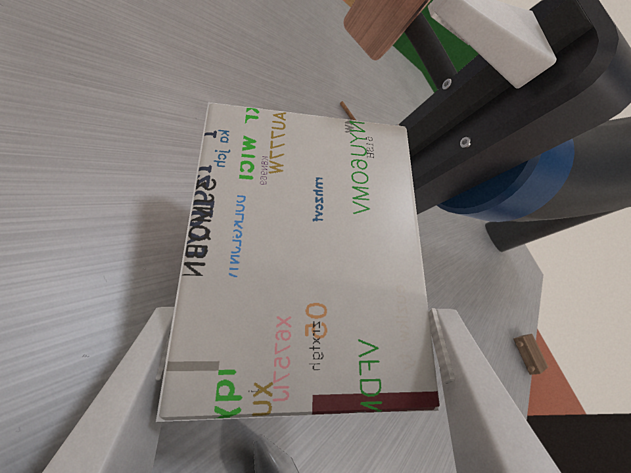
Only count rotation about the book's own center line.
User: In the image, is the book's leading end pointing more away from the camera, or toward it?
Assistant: away
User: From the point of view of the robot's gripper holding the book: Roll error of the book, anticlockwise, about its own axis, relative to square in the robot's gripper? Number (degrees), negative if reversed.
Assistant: -8
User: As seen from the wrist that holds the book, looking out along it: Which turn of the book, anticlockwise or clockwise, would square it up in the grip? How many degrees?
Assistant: 8 deg anticlockwise
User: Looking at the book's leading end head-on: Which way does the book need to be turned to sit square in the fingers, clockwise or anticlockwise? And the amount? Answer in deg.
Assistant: 8 deg clockwise
